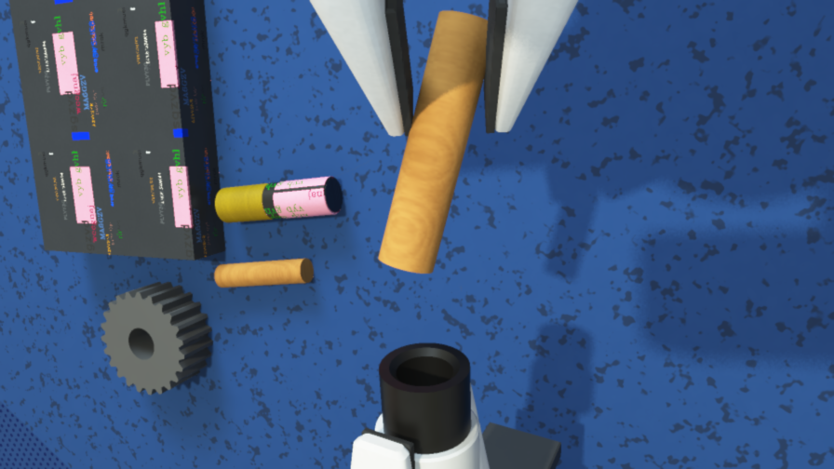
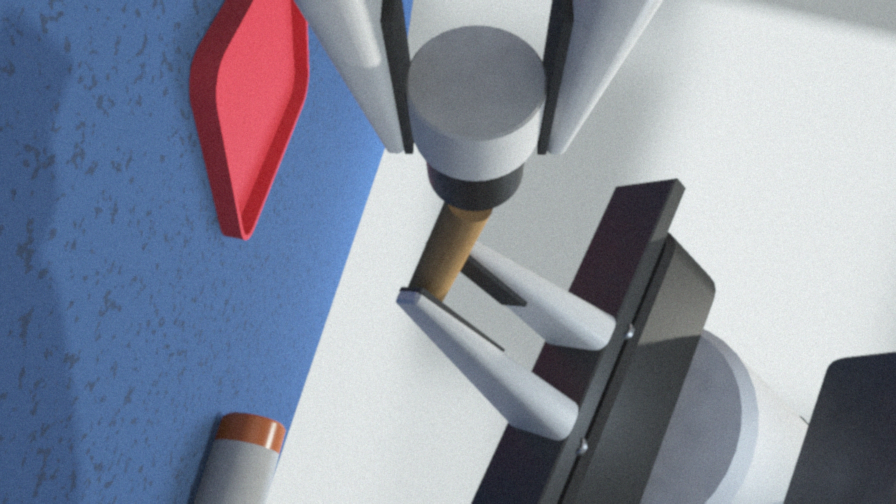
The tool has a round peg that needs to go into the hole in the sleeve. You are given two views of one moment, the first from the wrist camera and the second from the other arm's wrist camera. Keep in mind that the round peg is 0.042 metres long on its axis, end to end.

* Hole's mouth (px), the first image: (424, 365)
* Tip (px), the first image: (405, 264)
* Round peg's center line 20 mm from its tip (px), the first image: (434, 151)
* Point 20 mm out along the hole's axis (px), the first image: (419, 263)
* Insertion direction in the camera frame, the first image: [0.04, 0.94, 0.33]
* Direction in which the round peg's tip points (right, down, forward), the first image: [-0.25, 0.96, 0.15]
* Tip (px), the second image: (470, 202)
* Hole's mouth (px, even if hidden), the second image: (475, 168)
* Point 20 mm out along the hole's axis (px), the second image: (474, 219)
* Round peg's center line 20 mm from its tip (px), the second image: (445, 253)
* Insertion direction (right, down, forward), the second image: [-0.03, -0.39, -0.92]
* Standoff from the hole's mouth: 19 mm
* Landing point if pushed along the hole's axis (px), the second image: (469, 152)
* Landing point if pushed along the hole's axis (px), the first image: (411, 359)
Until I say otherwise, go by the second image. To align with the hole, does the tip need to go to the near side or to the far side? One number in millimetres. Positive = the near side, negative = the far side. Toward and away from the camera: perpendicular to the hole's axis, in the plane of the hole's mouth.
3
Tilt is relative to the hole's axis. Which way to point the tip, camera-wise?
Toward the camera.
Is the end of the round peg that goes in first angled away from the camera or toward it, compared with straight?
away
